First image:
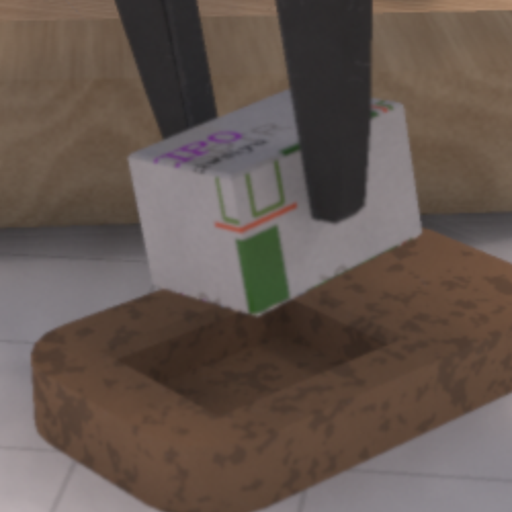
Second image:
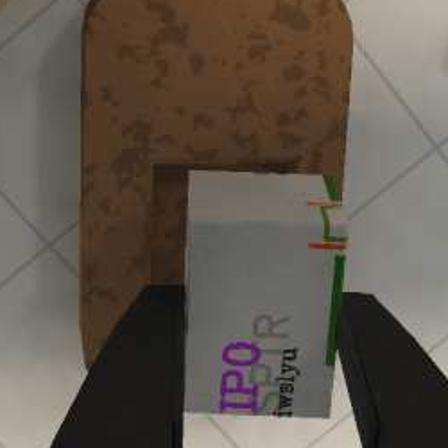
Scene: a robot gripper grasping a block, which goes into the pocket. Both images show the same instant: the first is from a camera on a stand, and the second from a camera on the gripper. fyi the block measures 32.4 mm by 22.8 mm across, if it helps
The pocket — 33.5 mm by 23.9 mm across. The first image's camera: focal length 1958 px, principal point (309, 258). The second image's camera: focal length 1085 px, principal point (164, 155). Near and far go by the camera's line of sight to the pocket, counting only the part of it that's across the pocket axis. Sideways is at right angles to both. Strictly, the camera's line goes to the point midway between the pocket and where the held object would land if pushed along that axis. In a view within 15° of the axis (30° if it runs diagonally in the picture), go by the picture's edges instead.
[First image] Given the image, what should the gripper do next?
Tilt the block's rear end 9.3° right and 3.1° closer to the camera, pivoting on its leading end. Move the block 5.1 mm left. Then guide it straight in.
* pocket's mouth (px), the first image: (254, 343)
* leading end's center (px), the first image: (288, 261)
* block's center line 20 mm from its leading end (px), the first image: (266, 131)
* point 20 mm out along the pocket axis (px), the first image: (253, 218)
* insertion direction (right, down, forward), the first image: [-0.01, 0.91, 0.41]
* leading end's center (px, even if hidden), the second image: (254, 263)
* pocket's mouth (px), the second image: (218, 257)
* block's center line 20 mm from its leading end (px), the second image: (261, 322)
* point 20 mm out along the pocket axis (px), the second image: (240, 300)
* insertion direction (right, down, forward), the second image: [-0.13, -0.26, 0.96]
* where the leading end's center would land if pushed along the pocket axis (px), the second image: (238, 236)
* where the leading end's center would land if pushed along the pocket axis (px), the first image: (288, 343)
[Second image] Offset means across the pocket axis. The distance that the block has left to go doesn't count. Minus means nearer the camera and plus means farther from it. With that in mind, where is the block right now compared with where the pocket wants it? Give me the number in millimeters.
-1.6 mm
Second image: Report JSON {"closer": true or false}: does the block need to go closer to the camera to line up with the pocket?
{"closer": false}
